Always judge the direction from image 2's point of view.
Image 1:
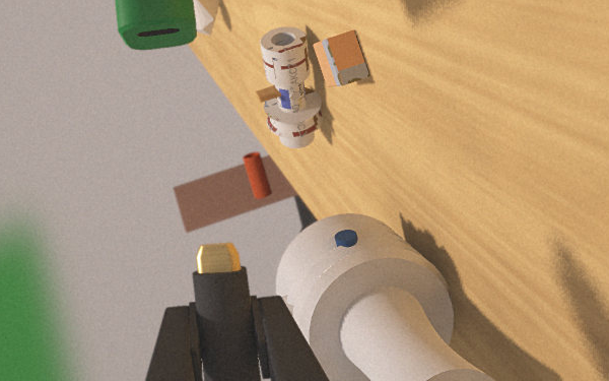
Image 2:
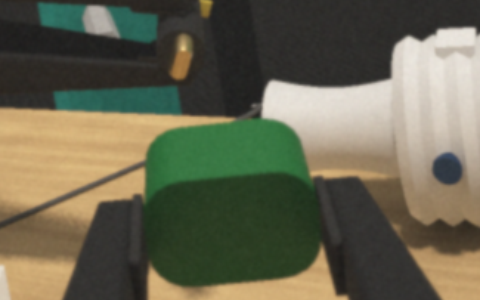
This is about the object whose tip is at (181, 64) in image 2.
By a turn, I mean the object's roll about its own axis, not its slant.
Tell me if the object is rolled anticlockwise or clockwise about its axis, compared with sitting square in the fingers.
Clockwise
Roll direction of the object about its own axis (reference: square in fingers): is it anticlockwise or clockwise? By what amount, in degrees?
20° clockwise
